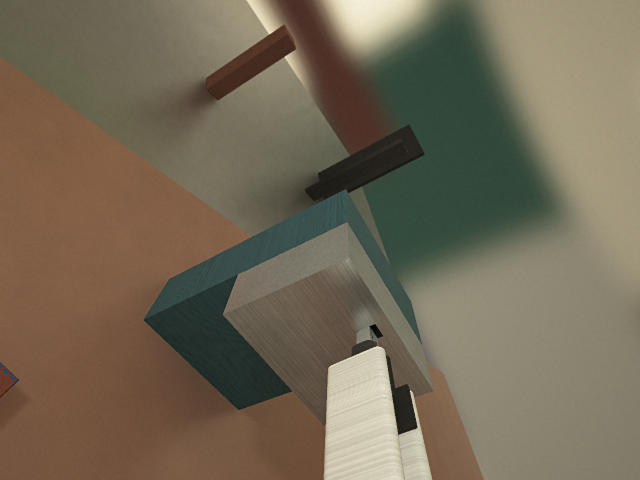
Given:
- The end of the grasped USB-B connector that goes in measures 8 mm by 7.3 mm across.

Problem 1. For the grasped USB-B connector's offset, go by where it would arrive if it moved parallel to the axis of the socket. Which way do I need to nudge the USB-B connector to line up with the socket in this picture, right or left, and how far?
Right, 3 mm
